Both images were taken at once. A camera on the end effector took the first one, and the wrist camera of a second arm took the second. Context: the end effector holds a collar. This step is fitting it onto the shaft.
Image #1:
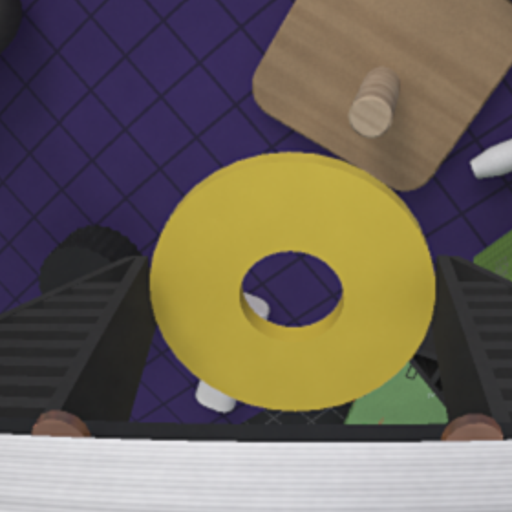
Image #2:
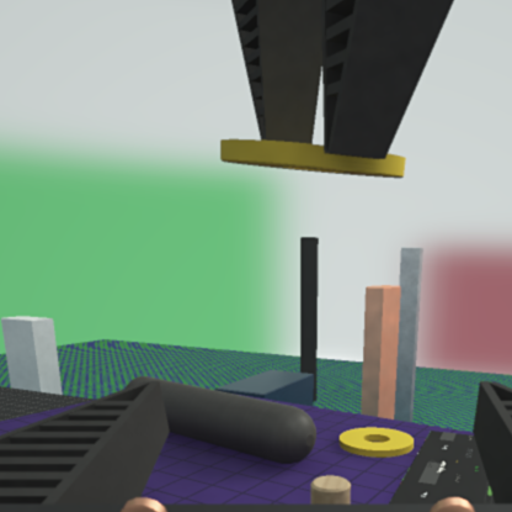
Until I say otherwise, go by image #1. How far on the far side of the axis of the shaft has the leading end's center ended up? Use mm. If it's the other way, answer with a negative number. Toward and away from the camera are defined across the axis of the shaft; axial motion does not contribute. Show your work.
Image #1: leading end at (292, 284), shaft at (370, 117)
Image #2: leading end at (313, 170), shaft at (330, 482)
Let g be the gap along the axis, d the offset away from image #1's camera, and s the offset to the right in image #1
s ≈ -2.4 mm
In image #1 it looks 26.9 mm out along the axis: 0.29 g + 0.96 d + 0.02 s = 26.9
In image #2 it looks 70.9 mm out along the axis: 0.93 g - 0.02 d - 0.38 s = 70.9
Solving: g = 75.4 mm, d = 5.3 mm
Final answer: +5.3

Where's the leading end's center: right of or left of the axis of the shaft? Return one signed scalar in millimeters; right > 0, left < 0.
-2.4

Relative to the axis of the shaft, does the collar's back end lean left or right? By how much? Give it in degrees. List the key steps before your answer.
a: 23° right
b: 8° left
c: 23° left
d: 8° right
Leading end at (292, 284)
10 mm back along its center line: (289, 319)
If it were straight, that would be at (279, 319)
The difference has a component of 10.3 px right
At about 7.29 px/mm, that's 10.3 / 7.29 = 1.4 mm
Its back end leans asin(1.4 / 10) = 8° that way, so its leading end points left
Final answer: d

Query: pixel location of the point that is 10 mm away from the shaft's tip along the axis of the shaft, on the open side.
(365, 129)

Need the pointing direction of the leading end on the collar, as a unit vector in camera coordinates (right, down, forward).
[0.00, -0.52, 0.86]

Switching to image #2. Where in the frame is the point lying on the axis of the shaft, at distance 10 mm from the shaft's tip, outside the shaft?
(331, 446)

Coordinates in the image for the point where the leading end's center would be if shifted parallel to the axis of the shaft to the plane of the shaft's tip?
(310, 478)

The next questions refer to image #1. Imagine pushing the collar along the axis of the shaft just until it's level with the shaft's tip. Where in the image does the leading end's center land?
(353, 133)

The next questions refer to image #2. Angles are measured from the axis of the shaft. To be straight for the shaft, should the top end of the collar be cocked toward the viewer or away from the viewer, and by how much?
Away from the viewer, 8°

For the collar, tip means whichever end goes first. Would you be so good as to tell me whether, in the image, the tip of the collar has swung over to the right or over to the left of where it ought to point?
It has swung 3° over to the left.

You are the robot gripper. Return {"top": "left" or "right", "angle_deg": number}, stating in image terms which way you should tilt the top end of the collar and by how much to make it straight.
{"top": "left", "angle_deg": 3}
